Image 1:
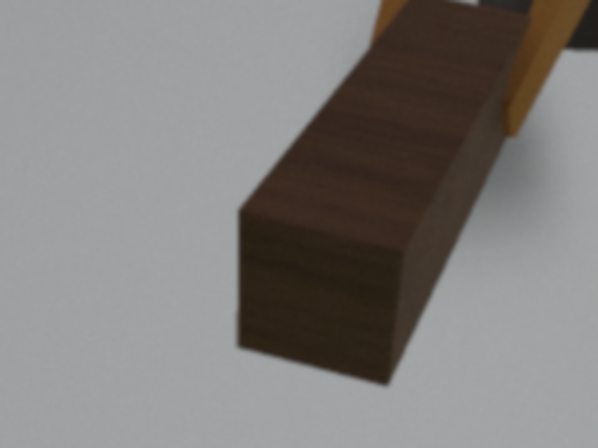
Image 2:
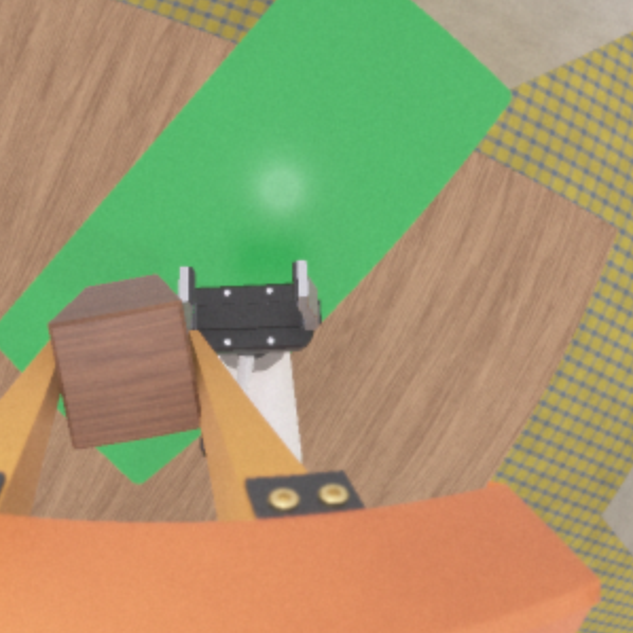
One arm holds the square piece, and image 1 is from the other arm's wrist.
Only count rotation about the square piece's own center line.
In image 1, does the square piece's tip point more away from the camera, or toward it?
Toward

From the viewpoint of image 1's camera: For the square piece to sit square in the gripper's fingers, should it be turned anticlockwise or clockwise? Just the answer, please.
Anticlockwise

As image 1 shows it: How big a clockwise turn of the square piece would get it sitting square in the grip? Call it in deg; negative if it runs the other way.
-12
